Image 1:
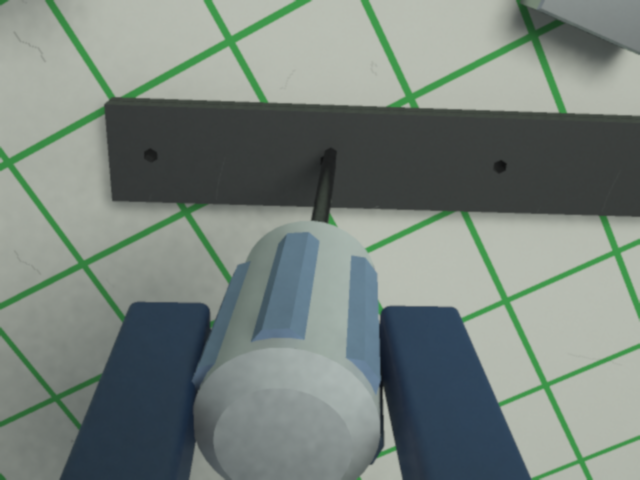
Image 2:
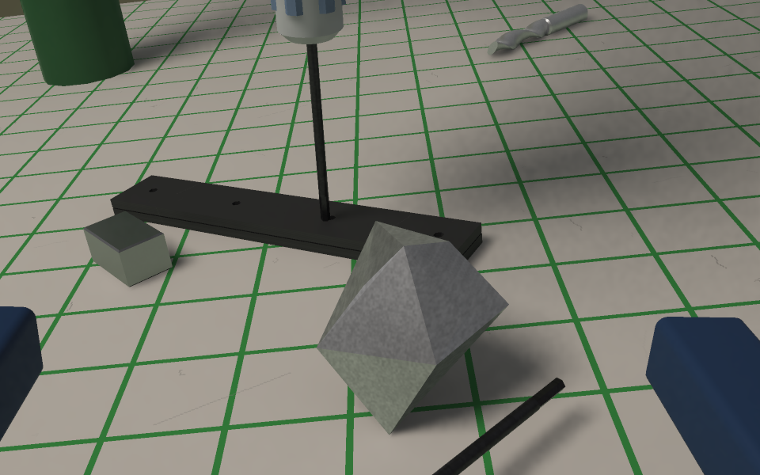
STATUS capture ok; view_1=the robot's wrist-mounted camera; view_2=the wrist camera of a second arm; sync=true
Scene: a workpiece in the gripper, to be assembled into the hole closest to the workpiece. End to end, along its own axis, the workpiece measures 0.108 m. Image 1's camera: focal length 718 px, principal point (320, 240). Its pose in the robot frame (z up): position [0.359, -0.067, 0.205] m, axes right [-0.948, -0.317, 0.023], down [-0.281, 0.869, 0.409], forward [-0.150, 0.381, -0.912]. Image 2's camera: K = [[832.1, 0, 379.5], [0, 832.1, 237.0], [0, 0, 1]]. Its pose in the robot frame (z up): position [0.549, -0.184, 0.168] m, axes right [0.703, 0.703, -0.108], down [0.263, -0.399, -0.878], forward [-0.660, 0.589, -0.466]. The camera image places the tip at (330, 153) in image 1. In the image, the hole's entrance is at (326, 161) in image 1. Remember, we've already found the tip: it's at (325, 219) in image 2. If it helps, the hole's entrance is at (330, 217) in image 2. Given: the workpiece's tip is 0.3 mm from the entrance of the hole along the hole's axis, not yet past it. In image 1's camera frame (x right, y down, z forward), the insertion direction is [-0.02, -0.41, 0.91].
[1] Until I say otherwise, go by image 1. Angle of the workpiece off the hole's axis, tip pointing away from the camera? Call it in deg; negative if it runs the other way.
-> +1.0

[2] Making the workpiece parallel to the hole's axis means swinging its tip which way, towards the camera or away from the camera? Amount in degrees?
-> Towards, 1.0 deg

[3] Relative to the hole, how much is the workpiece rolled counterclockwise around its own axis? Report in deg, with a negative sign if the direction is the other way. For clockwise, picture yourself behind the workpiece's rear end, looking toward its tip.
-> 0.0

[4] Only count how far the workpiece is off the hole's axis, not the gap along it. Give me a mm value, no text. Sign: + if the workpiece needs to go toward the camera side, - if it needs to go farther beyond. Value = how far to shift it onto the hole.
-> -1.9

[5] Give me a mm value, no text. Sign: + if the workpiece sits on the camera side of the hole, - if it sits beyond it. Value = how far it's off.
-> 1.9

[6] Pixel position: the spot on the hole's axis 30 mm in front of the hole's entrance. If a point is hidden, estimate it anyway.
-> (331, 205)

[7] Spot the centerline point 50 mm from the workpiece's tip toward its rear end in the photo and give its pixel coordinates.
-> (317, 233)

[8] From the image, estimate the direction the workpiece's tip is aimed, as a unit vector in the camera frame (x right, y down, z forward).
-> [0.06, -0.40, 0.91]

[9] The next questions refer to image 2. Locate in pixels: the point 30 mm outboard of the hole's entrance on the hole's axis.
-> (318, 140)

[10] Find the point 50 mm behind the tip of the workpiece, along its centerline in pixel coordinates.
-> (315, 87)

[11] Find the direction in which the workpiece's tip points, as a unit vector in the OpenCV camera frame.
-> [0.04, 0.86, 0.51]

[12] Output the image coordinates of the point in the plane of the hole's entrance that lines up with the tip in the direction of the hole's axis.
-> (325, 220)

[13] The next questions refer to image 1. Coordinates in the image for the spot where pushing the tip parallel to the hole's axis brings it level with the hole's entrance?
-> (330, 153)
